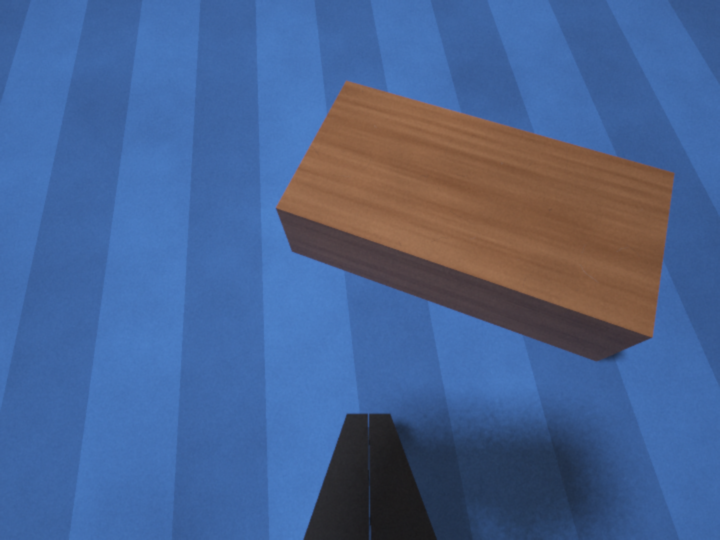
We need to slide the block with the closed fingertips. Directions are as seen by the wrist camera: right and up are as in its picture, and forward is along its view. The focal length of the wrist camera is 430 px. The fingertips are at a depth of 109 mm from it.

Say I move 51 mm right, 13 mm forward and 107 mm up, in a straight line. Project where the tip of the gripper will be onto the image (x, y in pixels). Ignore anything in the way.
[547, 37]

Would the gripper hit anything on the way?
No
